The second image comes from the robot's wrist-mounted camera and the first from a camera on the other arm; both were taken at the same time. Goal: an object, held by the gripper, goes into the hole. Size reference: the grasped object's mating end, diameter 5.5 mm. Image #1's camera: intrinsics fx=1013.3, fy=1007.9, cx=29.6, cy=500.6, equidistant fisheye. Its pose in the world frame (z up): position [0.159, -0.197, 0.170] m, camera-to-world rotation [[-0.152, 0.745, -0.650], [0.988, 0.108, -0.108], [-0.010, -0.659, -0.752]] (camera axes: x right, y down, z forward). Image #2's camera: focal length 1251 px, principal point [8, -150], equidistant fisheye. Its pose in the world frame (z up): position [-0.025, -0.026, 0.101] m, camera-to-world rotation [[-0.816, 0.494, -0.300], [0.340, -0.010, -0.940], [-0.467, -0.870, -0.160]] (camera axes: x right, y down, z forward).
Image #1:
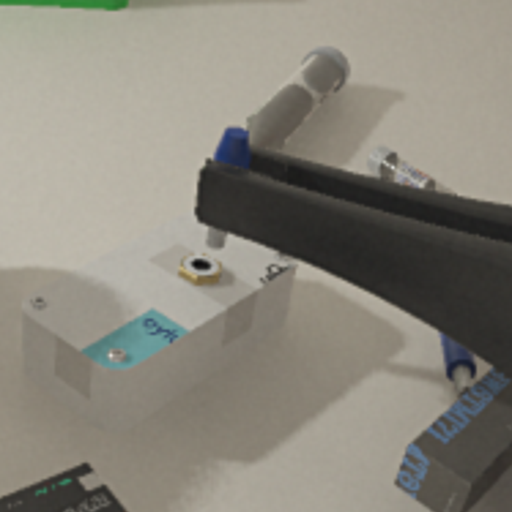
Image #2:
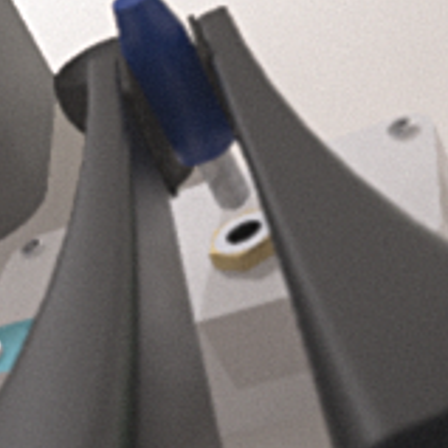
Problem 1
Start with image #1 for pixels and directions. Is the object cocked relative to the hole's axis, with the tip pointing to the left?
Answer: yes
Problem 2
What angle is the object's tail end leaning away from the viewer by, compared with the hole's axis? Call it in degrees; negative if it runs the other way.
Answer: 0
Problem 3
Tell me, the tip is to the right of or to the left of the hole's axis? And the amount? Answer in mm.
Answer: right, 3.1 mm
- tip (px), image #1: [214, 246]
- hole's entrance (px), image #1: [201, 265]
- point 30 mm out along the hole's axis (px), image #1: [211, 175]
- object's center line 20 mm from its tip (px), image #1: [226, 186]
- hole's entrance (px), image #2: [243, 232]
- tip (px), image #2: [236, 201]
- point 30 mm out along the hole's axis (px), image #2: [160, 73]
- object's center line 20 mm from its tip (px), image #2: [182, 96]
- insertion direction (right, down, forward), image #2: [0.47, 0.87, 0.16]
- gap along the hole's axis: 6.9 mm
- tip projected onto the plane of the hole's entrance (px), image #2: [254, 236]
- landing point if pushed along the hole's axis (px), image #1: [212, 265]
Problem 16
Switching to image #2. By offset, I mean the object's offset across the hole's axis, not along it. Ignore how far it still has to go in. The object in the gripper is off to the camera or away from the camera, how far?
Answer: To the camera, 2.9 mm.
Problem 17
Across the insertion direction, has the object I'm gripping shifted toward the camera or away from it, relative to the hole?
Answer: It has shifted toward the camera.
